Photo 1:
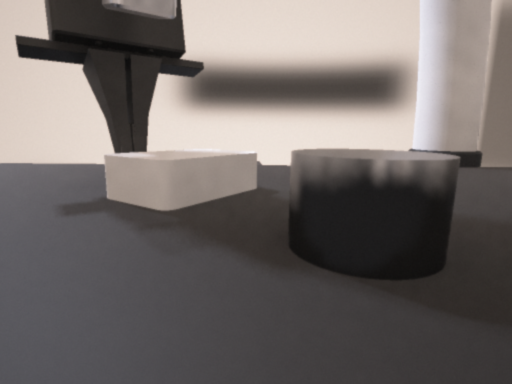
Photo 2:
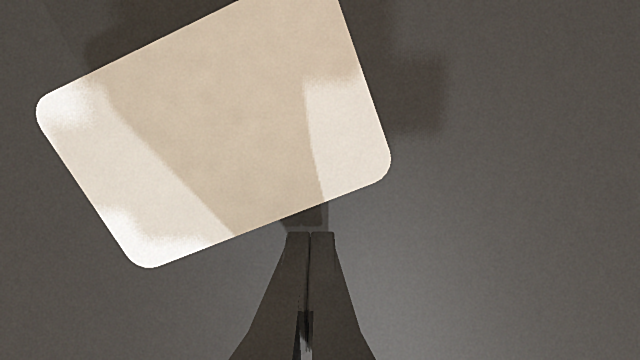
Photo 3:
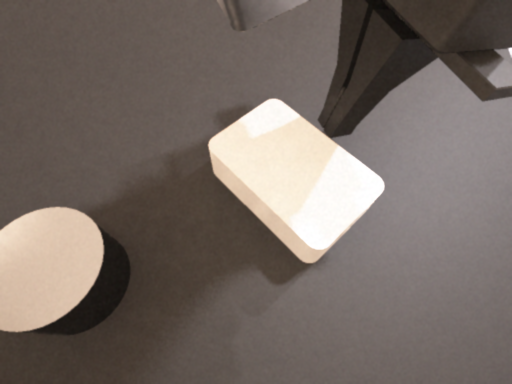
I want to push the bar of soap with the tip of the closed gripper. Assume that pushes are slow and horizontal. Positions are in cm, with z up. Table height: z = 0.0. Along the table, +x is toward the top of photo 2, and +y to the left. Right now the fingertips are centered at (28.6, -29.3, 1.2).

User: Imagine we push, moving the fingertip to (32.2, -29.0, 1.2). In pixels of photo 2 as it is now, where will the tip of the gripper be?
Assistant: (299, 159)

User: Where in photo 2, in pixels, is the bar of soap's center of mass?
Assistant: (232, 136)

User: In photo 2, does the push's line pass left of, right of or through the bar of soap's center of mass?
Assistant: Right of it

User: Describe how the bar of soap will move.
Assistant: It slides, and turns counterclockwise by about 20° (seen from above).
